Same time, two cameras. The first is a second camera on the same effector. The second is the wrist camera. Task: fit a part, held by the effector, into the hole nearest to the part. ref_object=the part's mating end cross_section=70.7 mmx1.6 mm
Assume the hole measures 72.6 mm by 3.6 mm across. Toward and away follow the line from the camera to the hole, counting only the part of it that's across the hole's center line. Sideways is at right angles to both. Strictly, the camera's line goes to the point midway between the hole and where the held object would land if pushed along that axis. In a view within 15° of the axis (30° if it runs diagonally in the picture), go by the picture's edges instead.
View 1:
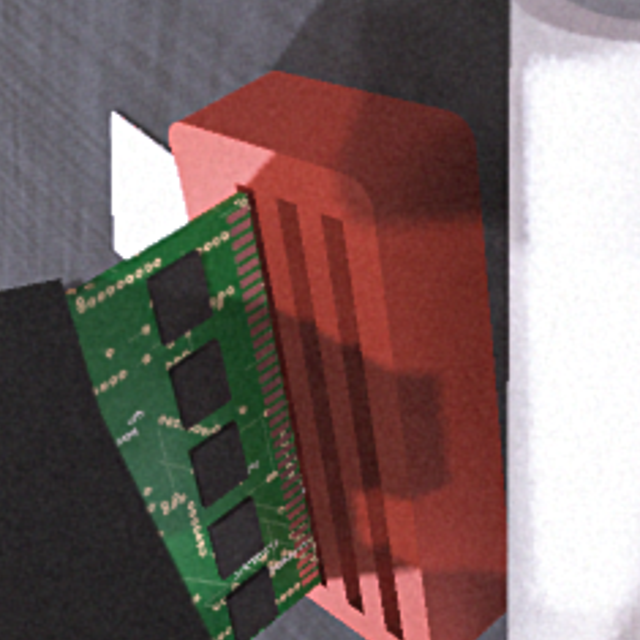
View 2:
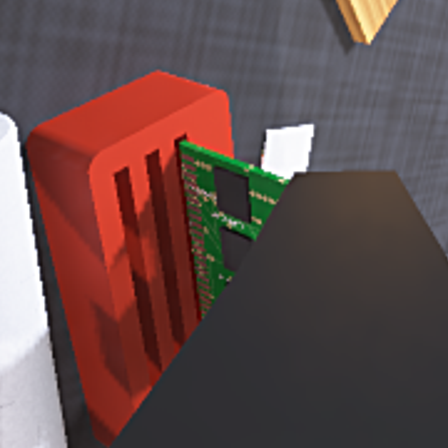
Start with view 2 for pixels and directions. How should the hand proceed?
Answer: It's lined up and straight, so push it straight in.

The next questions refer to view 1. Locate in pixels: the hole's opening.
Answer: x=285, y=404

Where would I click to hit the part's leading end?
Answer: x=284, y=404

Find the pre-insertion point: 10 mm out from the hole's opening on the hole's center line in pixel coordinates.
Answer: x=234, y=440

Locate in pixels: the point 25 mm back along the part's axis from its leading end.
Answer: x=152, y=499

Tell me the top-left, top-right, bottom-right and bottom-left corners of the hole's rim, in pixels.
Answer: x=234, y=182, x=253, y=189, x=327, y=589, x=311, y=578

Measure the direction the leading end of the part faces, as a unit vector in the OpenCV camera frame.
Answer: [0.80, -0.45, 0.41]

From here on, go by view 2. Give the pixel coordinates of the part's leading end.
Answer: x=199, y=282

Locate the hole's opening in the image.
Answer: x=198, y=280

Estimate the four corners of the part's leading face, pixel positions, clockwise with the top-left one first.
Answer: x=179, y=149, x=184, y=146, x=215, y=391, x=211, y=395

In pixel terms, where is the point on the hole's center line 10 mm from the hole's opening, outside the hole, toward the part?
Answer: x=232, y=297

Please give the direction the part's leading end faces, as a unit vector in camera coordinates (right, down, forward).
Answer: [-0.81, -0.26, 0.52]

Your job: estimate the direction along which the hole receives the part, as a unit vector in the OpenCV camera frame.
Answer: [-0.82, -0.26, 0.51]

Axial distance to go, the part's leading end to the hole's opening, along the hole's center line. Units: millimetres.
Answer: 0.3 mm

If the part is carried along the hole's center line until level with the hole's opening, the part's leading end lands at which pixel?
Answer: x=198, y=281

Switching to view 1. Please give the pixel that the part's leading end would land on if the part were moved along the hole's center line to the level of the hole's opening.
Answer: x=285, y=403

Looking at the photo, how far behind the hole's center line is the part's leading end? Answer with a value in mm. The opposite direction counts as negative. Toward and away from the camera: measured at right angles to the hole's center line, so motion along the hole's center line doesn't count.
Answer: -0.2
